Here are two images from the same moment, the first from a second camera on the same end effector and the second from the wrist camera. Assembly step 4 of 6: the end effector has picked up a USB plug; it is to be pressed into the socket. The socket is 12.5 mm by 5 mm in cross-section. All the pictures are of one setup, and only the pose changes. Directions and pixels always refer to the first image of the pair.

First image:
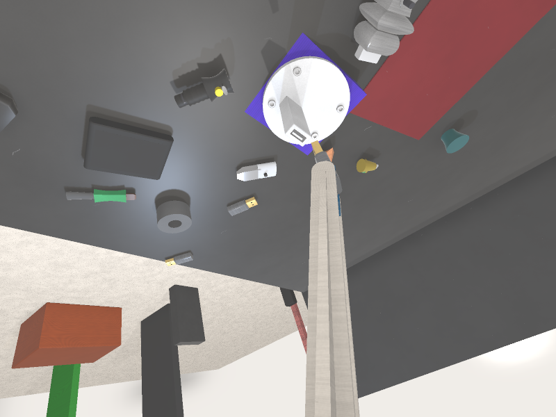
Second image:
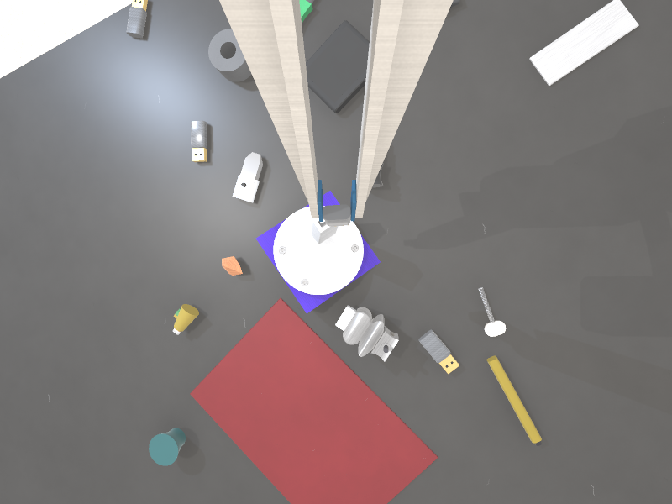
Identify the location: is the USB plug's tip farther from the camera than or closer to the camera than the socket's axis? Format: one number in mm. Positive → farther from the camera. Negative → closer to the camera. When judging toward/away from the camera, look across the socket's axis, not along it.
-5
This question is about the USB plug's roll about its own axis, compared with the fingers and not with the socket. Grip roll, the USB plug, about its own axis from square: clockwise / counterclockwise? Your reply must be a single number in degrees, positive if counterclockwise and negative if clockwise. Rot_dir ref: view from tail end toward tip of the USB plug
+3
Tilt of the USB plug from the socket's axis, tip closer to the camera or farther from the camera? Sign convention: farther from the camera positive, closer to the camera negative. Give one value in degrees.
-7
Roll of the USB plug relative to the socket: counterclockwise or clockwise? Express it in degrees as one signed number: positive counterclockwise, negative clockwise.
-32
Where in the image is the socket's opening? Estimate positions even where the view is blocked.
(298, 135)

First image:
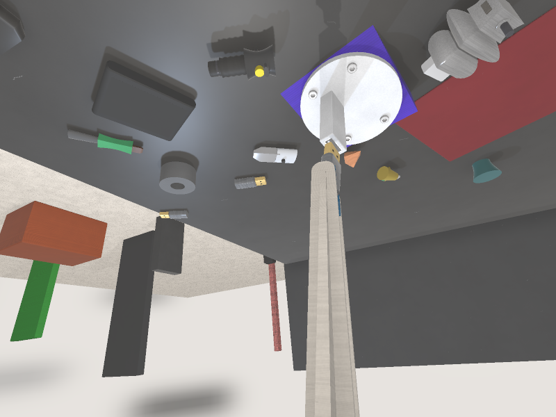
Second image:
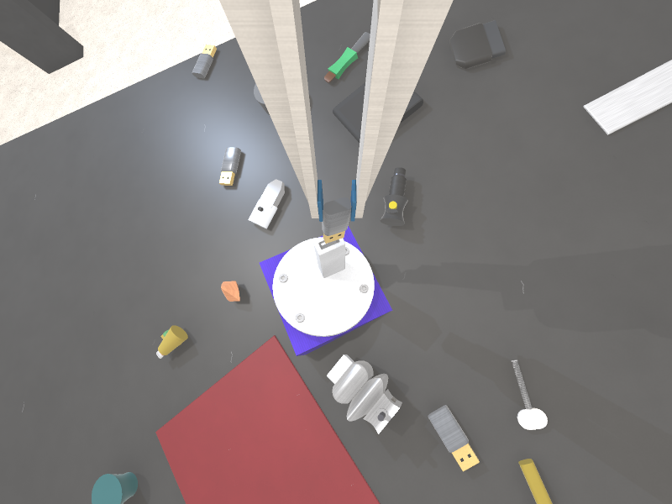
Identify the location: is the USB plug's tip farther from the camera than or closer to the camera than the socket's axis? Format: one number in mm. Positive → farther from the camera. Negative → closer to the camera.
-3
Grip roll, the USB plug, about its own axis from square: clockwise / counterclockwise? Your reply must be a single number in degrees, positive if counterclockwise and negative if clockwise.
+22
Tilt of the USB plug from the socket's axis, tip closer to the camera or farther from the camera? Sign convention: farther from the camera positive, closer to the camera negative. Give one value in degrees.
+5
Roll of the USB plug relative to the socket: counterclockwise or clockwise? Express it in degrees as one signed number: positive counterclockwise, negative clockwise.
-3
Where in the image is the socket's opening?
(333, 146)

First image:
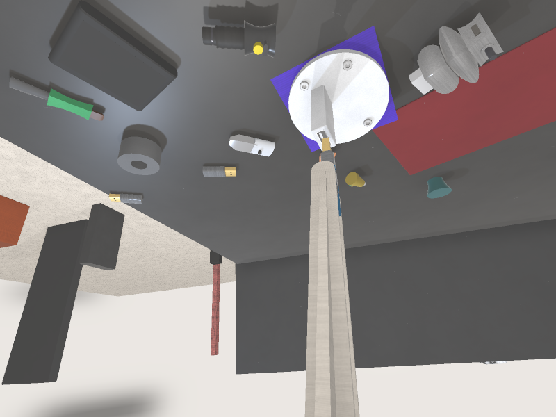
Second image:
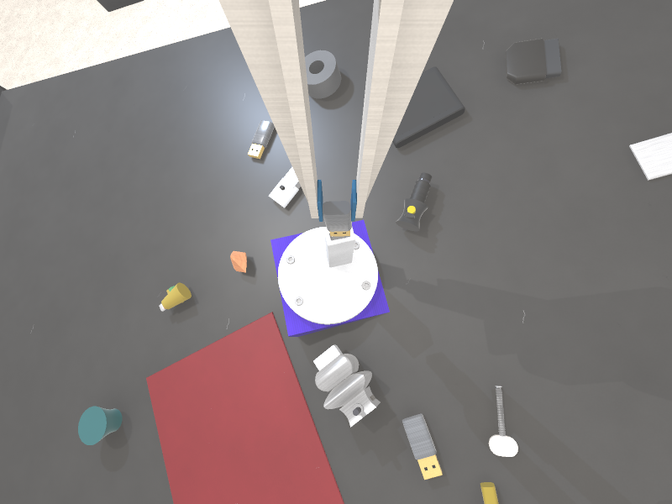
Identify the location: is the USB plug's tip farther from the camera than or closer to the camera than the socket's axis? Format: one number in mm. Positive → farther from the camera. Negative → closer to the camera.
0
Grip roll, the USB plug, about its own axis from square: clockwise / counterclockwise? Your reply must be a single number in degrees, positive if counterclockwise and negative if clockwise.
0
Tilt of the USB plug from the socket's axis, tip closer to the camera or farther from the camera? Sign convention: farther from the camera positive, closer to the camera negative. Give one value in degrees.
-4
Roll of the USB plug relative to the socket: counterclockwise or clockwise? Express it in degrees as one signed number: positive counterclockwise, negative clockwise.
-13
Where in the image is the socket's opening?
(323, 138)
